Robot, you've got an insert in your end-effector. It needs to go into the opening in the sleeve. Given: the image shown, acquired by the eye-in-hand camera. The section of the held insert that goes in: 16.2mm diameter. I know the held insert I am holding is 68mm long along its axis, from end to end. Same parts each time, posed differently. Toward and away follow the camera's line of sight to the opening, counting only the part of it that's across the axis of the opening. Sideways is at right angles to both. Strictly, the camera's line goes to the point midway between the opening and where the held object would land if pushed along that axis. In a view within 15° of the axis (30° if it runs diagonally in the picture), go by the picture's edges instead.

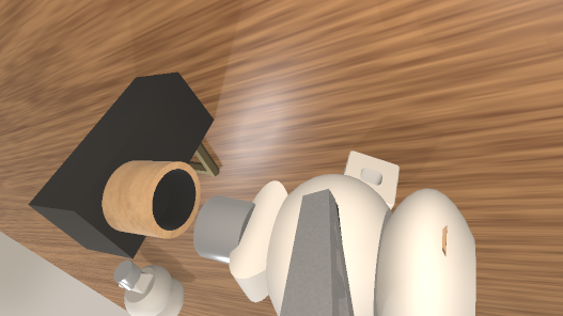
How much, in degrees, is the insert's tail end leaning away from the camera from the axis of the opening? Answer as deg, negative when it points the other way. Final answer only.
+10

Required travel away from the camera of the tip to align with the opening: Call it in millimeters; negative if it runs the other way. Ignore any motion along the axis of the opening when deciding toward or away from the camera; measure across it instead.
-7

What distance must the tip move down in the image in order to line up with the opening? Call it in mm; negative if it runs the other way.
-6

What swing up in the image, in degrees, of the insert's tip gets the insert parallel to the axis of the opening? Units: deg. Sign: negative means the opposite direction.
-5

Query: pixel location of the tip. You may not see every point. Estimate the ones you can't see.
(209, 224)

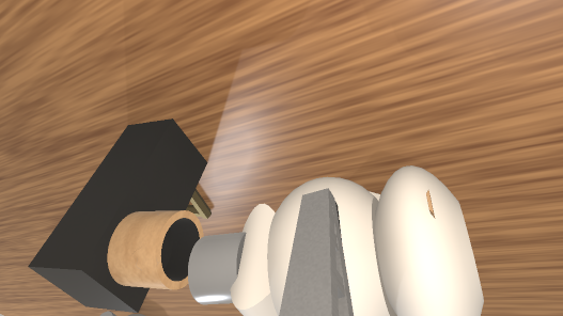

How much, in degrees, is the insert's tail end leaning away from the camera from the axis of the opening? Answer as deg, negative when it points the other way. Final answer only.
+7

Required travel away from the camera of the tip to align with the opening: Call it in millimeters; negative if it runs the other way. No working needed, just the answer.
+3

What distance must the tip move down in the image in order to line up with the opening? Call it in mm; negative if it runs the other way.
-5

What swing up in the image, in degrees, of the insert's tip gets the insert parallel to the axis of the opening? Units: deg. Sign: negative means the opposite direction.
+6

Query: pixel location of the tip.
(203, 269)

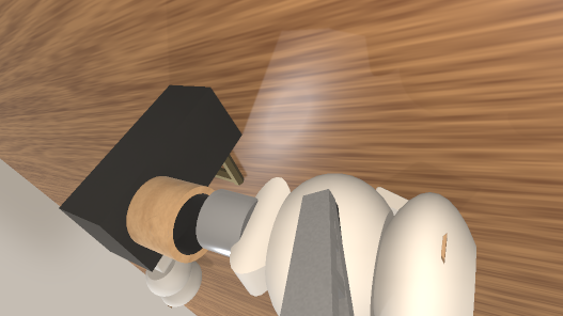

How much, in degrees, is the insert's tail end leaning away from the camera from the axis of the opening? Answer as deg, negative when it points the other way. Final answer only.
+11

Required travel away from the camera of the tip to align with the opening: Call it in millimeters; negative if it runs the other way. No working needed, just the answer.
-1

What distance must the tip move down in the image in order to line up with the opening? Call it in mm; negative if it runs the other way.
+3

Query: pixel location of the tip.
(213, 217)

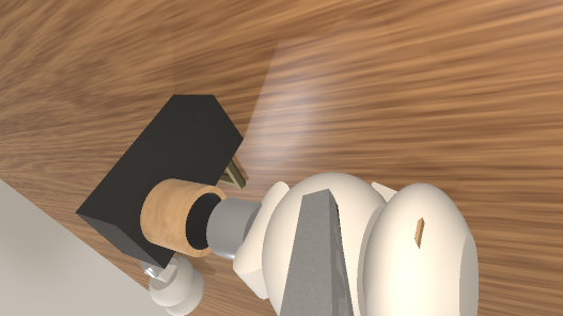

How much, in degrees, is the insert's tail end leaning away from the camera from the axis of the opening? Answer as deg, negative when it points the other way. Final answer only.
0

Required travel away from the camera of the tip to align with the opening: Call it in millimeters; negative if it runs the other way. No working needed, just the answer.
0

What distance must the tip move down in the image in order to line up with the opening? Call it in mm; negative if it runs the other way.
0

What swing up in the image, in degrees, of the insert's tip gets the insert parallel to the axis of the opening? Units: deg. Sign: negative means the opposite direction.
0

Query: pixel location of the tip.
(225, 225)
